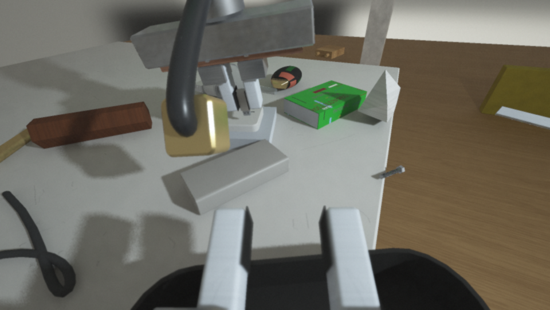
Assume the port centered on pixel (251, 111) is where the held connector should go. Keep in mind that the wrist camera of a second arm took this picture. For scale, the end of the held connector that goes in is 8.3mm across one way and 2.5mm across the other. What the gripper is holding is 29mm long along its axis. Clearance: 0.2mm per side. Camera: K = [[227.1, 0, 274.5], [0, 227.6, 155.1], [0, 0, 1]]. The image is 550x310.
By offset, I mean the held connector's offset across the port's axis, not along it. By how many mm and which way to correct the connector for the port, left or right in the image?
4.4 mm right
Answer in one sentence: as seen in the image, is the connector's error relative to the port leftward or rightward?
Its error is leftward.
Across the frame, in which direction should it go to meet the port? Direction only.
right
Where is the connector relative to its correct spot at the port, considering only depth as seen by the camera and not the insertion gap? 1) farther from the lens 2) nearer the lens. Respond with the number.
2
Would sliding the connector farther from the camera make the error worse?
No
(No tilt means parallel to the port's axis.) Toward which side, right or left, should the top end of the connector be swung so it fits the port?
right
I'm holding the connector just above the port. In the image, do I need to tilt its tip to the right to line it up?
No
